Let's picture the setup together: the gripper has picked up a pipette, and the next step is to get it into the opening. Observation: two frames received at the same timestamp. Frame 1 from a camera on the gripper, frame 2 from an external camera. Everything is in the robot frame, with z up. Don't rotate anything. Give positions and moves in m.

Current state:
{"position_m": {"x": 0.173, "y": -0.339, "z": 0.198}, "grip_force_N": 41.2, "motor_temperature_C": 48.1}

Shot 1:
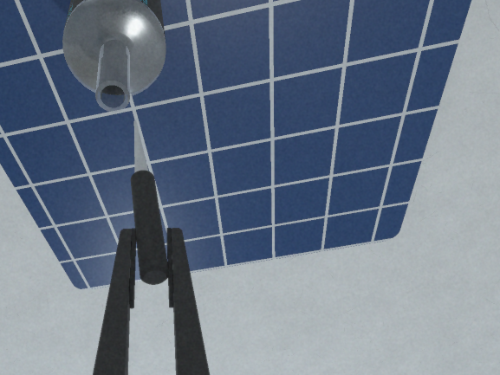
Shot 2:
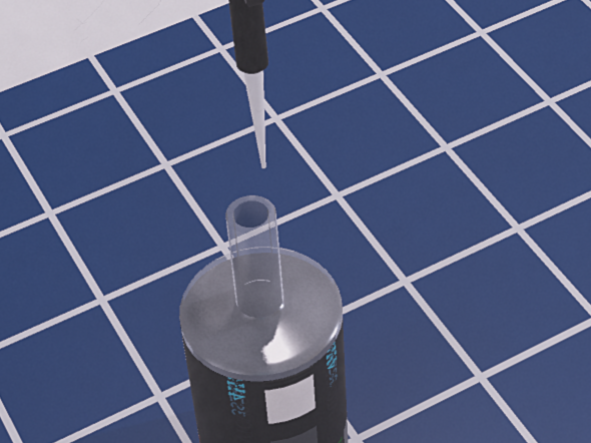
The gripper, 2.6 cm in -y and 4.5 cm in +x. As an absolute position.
{"x": 0.218, "y": -0.365, "z": 0.198}
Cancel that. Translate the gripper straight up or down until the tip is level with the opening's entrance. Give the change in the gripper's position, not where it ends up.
{"x": 0.000, "y": 0.000, "z": -0.008}
